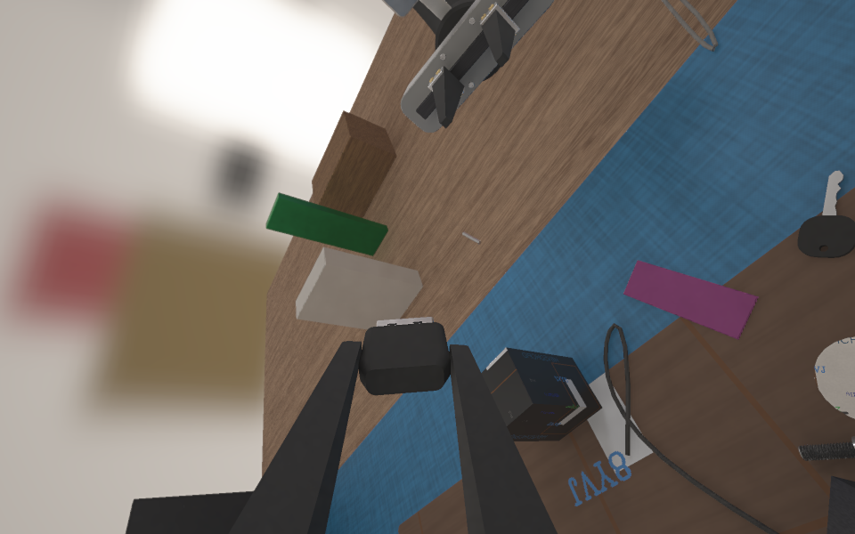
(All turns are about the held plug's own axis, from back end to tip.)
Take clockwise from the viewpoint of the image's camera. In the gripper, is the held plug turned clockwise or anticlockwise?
anticlockwise
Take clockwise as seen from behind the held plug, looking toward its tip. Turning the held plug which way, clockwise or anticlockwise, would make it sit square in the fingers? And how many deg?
clockwise, 6°
